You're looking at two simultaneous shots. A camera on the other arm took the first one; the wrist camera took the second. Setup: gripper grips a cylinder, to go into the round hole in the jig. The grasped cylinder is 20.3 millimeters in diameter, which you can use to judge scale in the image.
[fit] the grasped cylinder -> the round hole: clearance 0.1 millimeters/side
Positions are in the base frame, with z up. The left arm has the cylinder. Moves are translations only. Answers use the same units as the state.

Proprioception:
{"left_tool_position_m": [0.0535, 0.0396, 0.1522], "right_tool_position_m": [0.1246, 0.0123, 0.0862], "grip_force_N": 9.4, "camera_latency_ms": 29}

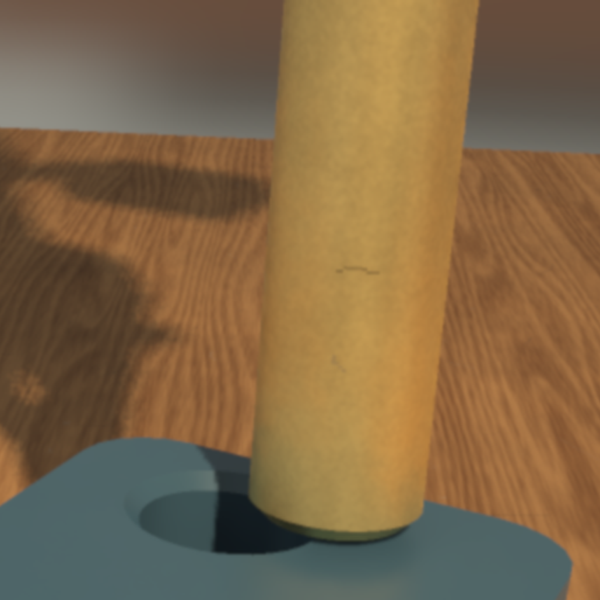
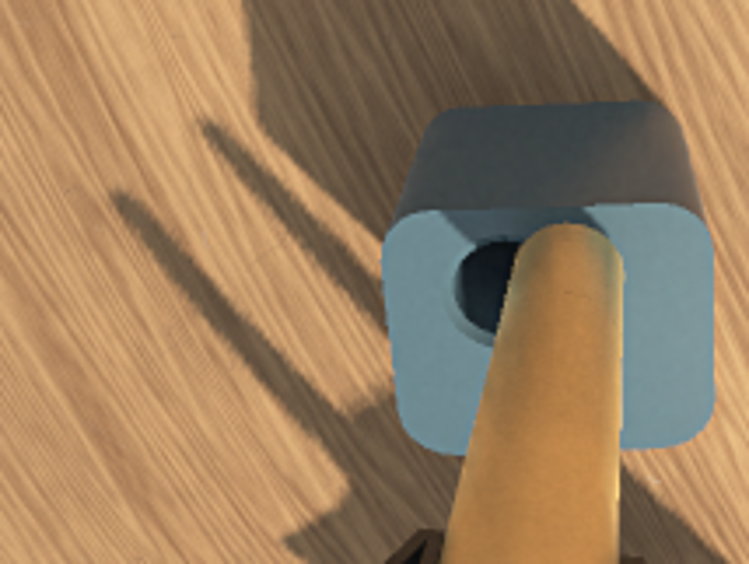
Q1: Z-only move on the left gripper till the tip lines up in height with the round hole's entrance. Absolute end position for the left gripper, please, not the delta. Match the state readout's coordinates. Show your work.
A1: Now at [0.0535, 0.0396, 0.1522]
Move by [0.0000, 0.0000, -0.0007]
x: 0.0535 + 0.0000 = 0.0535
y: 0.0396 + 0.0000 = 0.0396
z: 0.1522 - 0.0007 = 0.1515
Answer: [0.0535, 0.0396, 0.1515]
